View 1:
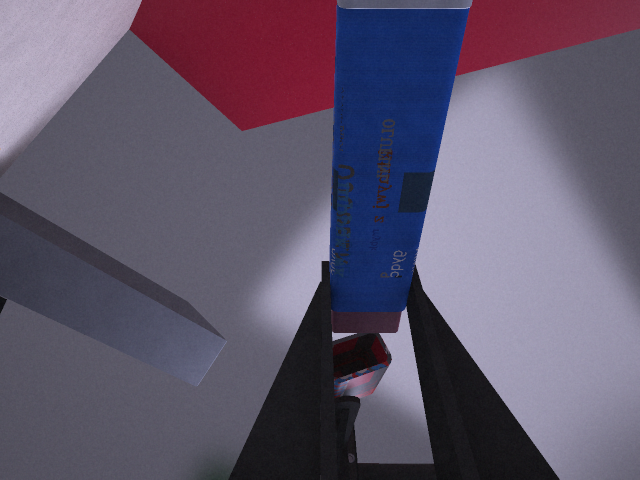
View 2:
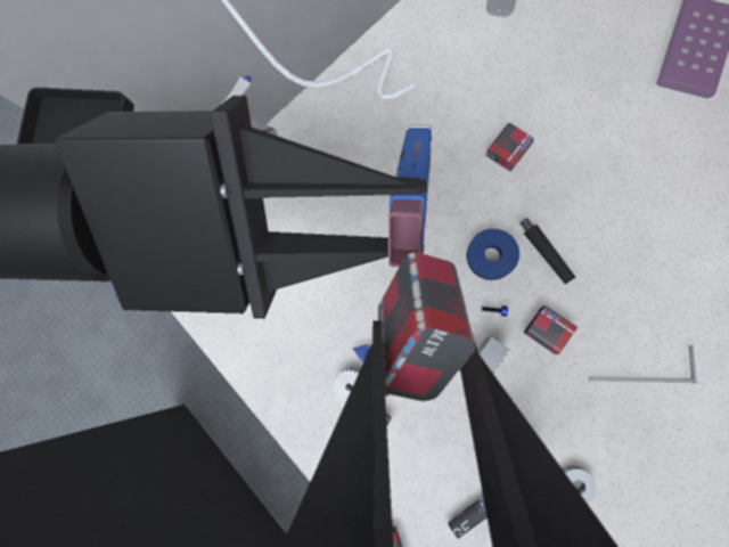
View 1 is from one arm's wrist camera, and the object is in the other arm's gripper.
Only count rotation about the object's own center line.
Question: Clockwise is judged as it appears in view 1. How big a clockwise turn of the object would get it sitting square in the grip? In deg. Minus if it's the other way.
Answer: 20
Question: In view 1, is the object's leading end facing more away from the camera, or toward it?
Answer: toward
